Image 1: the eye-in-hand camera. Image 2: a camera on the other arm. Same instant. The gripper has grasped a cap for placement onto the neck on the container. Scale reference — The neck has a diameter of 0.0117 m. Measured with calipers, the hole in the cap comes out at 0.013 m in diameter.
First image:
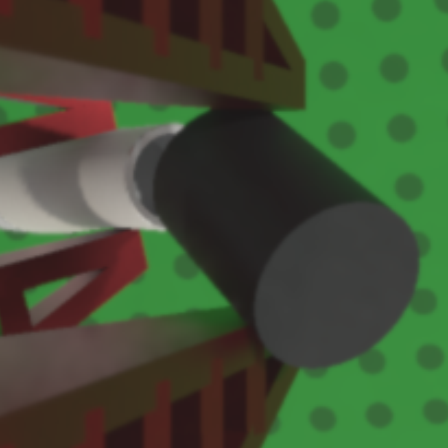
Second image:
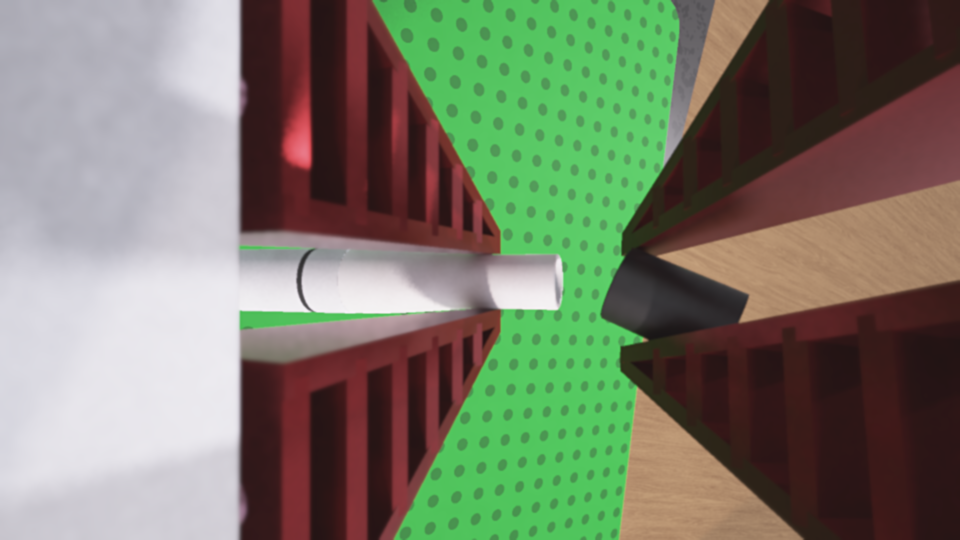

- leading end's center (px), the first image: (226, 176)
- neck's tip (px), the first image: (174, 177)
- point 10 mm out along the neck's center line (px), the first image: (214, 176)
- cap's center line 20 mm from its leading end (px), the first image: (320, 269)
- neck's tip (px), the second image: (558, 281)
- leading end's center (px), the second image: (616, 282)
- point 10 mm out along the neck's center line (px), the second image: (607, 282)
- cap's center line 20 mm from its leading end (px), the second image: (712, 324)
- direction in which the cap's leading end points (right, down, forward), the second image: [-0.85, -0.40, 0.35]
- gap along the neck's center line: 11.9 mm
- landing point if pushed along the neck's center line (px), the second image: (558, 282)
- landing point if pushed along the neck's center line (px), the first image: (177, 177)
